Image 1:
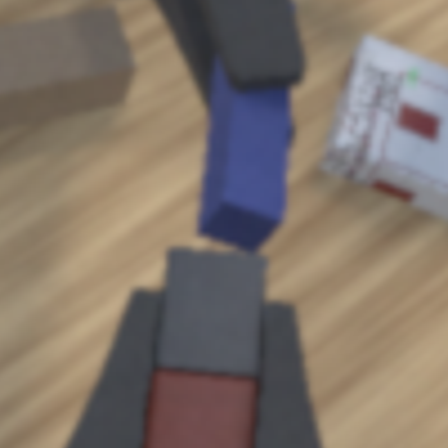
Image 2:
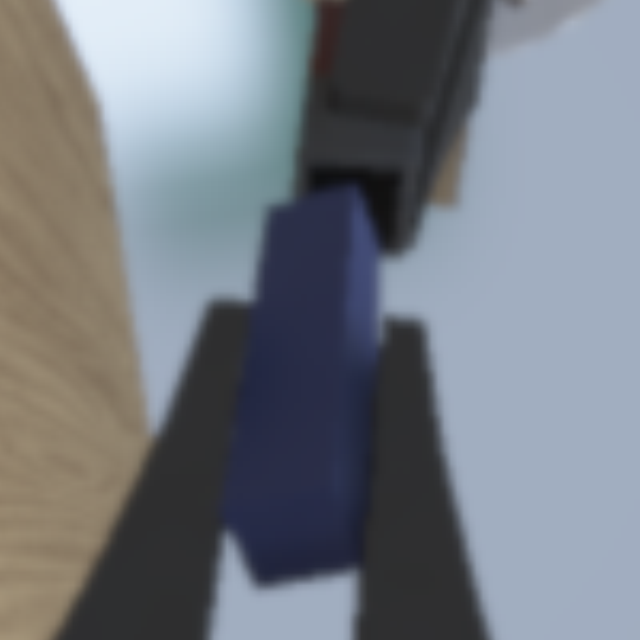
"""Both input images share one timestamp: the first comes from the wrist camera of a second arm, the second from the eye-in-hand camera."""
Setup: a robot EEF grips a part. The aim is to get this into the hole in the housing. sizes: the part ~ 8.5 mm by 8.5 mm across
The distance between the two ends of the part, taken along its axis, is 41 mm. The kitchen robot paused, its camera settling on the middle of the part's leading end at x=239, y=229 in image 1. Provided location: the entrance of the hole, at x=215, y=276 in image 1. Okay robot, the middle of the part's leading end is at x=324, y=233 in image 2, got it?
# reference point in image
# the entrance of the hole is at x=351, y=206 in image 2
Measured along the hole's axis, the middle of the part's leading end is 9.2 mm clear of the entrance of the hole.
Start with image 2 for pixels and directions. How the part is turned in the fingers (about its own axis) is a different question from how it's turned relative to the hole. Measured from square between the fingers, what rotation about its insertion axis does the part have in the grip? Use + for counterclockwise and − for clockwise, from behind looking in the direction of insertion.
22°

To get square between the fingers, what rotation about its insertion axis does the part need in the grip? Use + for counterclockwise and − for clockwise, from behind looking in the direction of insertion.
-22°

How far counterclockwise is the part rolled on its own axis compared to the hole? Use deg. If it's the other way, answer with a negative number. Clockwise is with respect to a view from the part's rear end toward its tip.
22

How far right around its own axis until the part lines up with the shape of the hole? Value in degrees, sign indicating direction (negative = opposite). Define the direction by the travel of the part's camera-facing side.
22

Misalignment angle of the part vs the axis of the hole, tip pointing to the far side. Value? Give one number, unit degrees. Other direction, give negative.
0

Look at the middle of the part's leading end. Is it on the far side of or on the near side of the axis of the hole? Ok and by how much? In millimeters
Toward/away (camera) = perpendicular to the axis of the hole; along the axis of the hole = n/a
Near side, 2 mm

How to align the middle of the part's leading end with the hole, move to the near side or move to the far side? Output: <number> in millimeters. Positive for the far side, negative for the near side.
2

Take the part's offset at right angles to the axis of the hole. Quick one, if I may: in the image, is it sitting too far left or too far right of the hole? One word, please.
left

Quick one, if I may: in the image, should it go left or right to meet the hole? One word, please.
right

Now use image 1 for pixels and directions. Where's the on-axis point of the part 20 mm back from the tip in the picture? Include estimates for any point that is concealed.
x=249, y=112

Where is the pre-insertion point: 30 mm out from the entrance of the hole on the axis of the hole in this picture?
x=233, y=94

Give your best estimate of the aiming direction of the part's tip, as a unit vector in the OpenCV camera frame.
[-0.09, 0.84, -0.54]

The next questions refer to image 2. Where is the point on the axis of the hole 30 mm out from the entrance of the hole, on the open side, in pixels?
x=336, y=397

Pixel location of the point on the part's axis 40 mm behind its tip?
x=293, y=531

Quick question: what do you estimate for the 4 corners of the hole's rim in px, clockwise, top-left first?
x=308, y=161, x=403, y=171, x=393, y=251, x=300, y=241

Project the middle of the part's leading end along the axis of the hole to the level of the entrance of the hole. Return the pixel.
x=329, y=182

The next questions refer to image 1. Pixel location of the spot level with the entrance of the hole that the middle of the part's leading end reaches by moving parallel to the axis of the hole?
x=234, y=289

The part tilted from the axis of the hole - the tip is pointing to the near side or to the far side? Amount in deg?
0 deg
